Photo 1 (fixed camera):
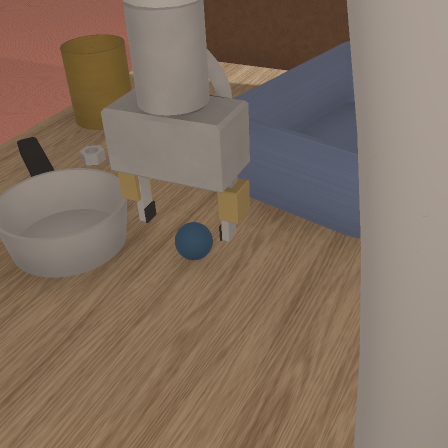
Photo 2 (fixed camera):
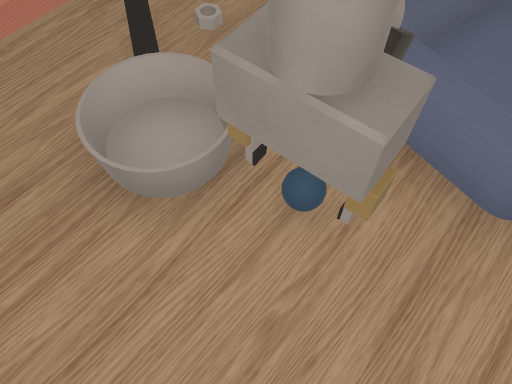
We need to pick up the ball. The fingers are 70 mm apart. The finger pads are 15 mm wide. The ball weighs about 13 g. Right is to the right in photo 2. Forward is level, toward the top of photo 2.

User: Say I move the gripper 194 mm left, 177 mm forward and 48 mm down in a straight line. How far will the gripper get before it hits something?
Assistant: About 24 mm
